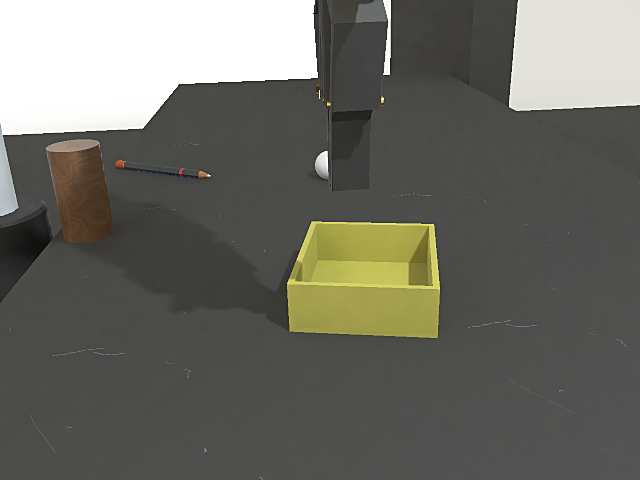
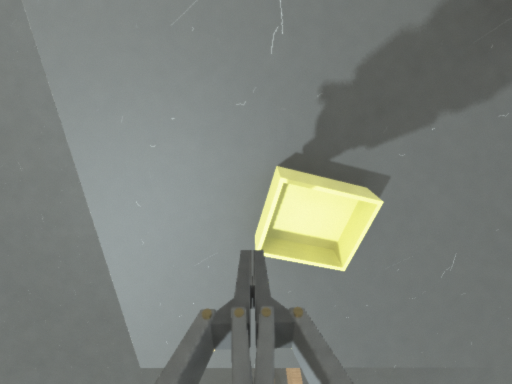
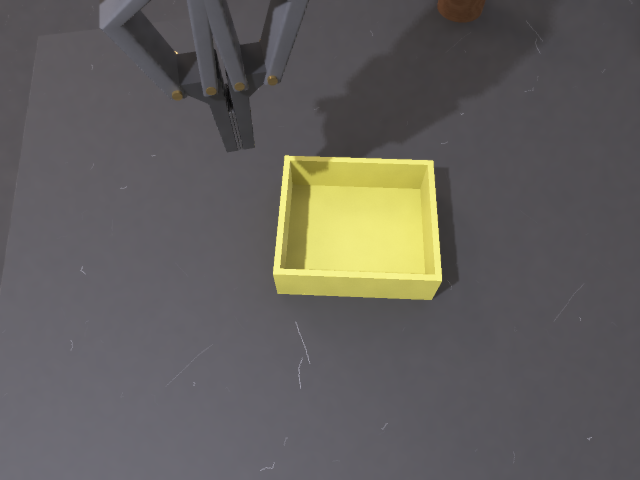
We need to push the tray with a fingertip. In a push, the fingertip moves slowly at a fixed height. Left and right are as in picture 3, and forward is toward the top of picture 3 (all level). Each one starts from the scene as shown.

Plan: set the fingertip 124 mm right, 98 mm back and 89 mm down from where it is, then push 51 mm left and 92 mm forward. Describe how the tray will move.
It slides, and turns counterclockwise by about 20° (seen from above).

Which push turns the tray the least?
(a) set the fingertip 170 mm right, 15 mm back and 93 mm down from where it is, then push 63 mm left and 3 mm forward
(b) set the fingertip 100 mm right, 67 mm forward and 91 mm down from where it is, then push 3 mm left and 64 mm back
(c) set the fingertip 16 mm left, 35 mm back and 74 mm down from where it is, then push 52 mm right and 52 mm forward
(a)

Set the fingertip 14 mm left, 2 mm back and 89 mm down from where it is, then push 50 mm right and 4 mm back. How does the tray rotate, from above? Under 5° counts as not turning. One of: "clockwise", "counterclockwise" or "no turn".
no turn

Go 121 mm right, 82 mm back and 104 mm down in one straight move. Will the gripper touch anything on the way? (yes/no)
yes
